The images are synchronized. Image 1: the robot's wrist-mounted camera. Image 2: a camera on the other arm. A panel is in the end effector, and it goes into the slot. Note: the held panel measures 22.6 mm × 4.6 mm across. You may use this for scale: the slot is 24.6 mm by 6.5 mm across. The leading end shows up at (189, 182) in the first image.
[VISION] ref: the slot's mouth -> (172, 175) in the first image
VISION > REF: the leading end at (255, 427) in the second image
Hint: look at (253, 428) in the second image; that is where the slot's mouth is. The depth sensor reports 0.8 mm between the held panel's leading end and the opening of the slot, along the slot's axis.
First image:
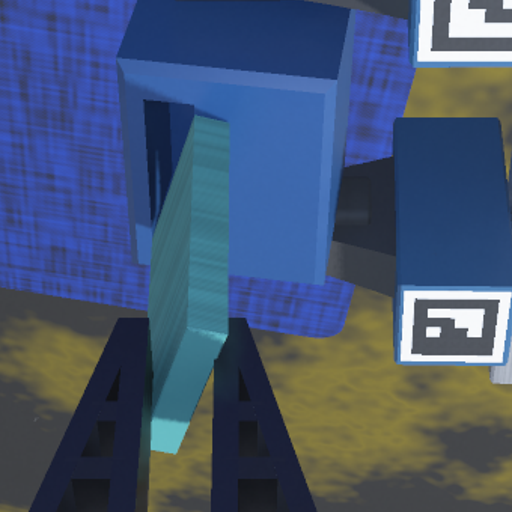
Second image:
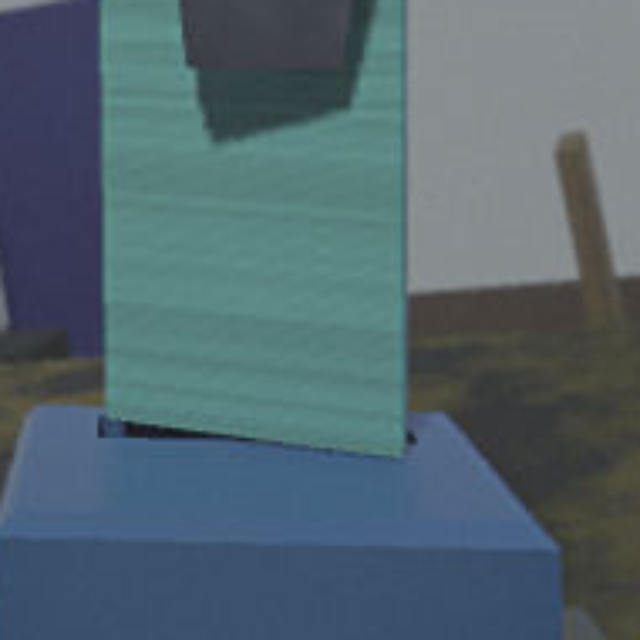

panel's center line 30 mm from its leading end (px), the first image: (182, 354)
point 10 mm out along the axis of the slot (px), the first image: (156, 226)
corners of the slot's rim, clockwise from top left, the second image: (98, 414), (401, 419), (418, 443), (96, 437)
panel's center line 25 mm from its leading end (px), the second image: (252, 107)
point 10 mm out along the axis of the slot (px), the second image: (252, 299)
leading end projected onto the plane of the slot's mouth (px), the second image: (255, 437)
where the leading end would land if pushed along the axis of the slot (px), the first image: (190, 178)

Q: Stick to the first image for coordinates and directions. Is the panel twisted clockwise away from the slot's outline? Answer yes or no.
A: Yes

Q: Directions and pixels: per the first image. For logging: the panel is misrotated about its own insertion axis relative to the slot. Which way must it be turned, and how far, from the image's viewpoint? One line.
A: counterclockwise 16 degrees

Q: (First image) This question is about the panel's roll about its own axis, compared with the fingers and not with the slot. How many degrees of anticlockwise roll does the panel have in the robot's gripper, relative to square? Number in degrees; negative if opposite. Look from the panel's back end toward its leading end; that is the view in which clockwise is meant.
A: -16

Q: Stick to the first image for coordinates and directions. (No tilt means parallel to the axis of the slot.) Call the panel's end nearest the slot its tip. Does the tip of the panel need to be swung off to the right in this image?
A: Yes.

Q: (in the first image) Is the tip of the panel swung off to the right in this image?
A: No.

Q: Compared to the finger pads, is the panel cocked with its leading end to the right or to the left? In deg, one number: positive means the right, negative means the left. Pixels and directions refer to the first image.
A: 0

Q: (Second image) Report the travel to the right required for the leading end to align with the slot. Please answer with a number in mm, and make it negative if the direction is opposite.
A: -0.2

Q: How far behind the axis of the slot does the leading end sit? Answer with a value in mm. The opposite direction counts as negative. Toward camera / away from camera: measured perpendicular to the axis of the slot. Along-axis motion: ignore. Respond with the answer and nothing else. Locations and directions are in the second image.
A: -2.5

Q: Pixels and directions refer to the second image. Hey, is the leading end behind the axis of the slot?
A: no

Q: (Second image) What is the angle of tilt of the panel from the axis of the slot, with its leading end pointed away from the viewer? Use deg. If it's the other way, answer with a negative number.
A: 9

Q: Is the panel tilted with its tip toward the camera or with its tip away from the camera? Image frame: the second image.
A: It's tilted 9° with its tip away from the camera.
